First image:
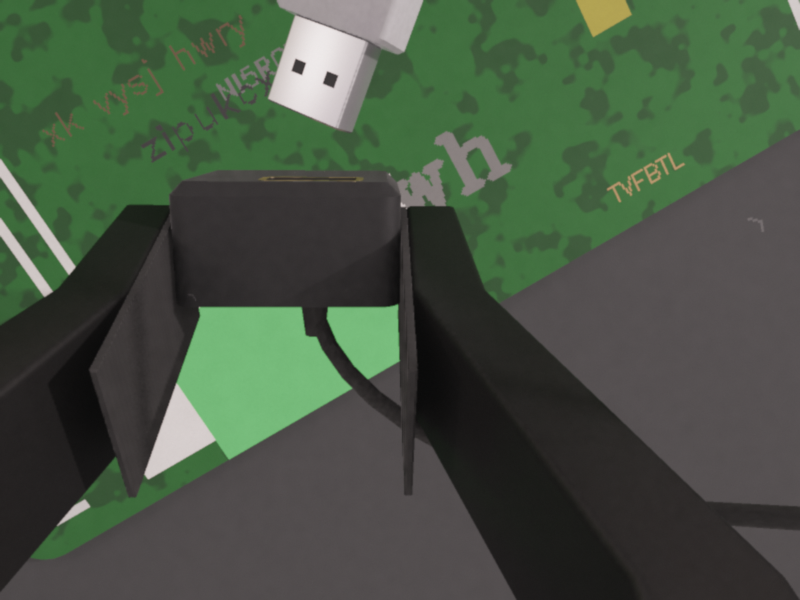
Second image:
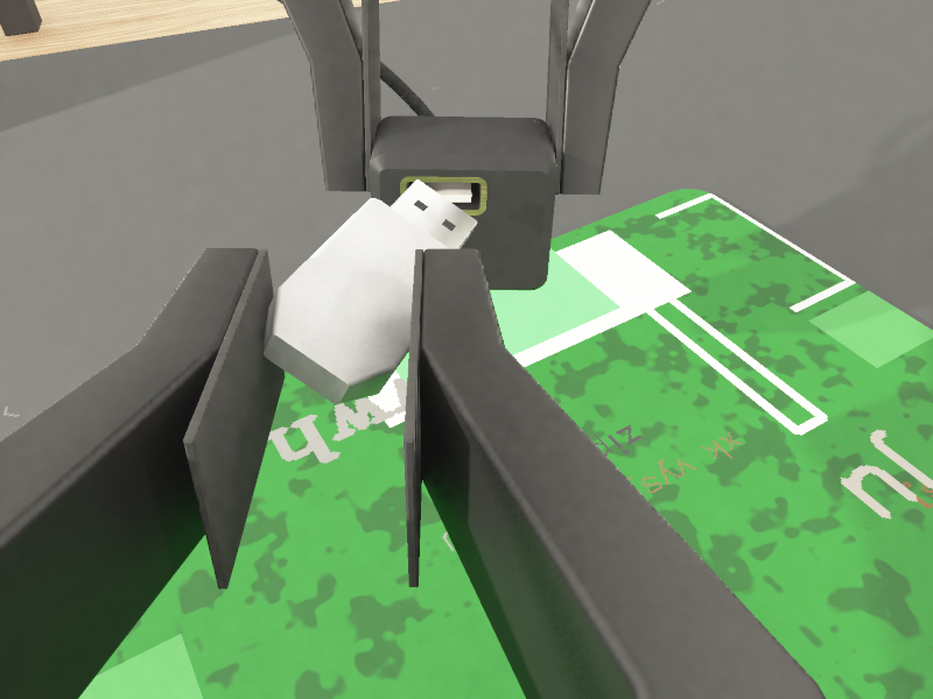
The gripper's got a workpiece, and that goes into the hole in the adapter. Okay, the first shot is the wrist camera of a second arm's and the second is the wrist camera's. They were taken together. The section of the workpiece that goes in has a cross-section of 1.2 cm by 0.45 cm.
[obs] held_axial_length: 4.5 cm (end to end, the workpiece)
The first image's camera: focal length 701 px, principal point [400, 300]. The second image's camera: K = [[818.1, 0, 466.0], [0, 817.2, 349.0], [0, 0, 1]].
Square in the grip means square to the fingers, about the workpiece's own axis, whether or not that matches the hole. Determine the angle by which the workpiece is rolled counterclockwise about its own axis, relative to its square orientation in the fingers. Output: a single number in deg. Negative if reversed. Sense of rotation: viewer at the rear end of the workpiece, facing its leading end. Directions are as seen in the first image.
-27.7
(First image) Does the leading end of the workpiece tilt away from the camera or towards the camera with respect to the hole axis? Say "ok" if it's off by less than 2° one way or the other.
Away
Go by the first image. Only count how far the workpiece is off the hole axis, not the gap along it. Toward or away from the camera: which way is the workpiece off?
Toward the camera
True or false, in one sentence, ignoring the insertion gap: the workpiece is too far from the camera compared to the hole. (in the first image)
False, it is not too far from the camera.
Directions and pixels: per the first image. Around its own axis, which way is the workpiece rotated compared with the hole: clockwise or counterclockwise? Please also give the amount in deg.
Clockwise, 27.4°
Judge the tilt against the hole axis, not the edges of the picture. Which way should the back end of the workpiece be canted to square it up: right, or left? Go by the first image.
It should be canted left.
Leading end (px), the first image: [309, 117]
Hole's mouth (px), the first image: [312, 179]
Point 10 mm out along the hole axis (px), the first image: [310, 107]
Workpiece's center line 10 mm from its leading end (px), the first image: [333, 45]
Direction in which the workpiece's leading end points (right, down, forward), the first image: [-0.36, 0.90, 0.24]
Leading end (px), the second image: [442, 209]
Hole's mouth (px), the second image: [443, 196]
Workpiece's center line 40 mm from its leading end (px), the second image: [323, 349]
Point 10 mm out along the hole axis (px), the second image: [442, 226]
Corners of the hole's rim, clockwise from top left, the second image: [405, 181], [481, 182], [480, 210], [406, 209]
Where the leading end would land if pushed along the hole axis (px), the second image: [443, 184]
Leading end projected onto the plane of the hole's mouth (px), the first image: [310, 180]
